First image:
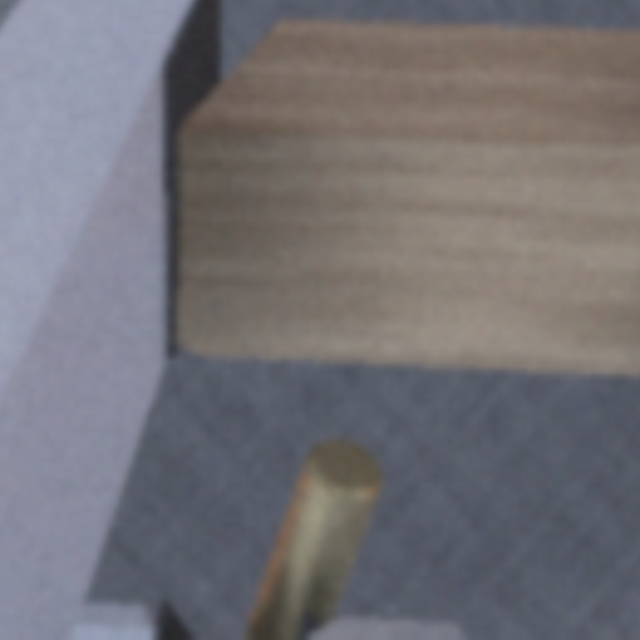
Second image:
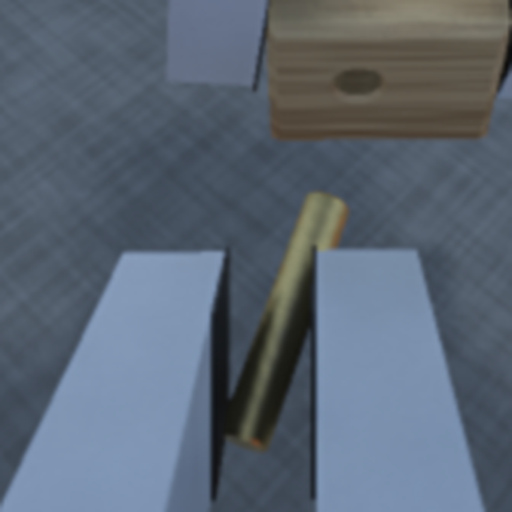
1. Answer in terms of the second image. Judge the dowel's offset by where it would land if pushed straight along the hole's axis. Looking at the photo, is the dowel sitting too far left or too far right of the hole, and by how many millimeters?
Too far left, 4.5 mm
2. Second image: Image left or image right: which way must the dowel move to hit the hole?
Image right
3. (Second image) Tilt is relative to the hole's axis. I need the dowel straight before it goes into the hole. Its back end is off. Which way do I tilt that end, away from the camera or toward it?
Toward the camera.
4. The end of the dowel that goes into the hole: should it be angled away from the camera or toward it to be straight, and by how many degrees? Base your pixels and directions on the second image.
Away from the camera, 6°
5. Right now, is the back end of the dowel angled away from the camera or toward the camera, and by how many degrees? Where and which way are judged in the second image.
Away from the camera, 6 degrees
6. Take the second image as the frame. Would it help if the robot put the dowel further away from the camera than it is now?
No
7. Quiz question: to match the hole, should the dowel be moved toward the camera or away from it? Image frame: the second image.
Toward it
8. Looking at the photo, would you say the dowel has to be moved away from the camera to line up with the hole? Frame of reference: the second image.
No
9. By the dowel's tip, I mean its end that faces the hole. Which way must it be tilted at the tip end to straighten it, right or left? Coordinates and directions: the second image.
left
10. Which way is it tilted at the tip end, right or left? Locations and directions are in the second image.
right
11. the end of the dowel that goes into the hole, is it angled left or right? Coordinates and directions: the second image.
right
